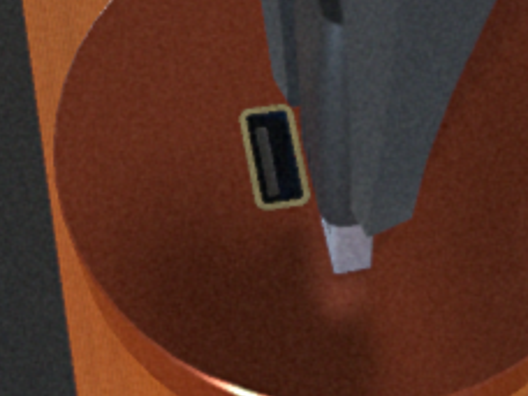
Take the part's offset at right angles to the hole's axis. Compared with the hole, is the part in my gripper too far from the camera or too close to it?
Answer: It's too close to the camera.
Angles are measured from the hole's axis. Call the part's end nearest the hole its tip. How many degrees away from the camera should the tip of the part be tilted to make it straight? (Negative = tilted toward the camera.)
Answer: 1.9°
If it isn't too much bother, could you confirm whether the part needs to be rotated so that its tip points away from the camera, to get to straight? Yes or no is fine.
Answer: Yes
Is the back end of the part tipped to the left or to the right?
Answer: left
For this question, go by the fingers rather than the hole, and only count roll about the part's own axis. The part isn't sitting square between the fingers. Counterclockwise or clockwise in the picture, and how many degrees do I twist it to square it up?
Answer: Counterclockwise, 14.9°
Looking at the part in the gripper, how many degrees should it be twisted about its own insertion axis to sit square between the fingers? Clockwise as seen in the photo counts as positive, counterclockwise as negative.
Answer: -14.9°
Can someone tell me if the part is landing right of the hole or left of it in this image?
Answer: It's landing right of it.
